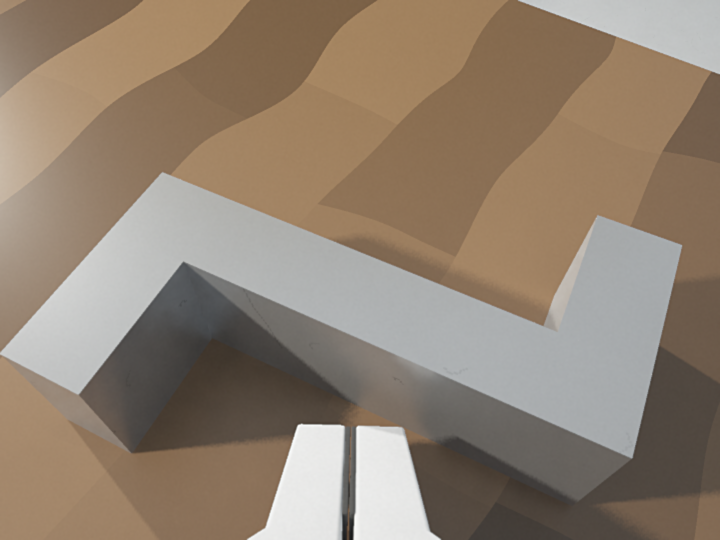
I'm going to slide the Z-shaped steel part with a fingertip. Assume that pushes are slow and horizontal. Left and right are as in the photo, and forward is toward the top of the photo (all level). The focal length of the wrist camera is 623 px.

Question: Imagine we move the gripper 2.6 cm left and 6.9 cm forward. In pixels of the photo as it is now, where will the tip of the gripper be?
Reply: (249, 183)

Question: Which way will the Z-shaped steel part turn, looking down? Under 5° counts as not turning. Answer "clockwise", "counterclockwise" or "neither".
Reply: clockwise
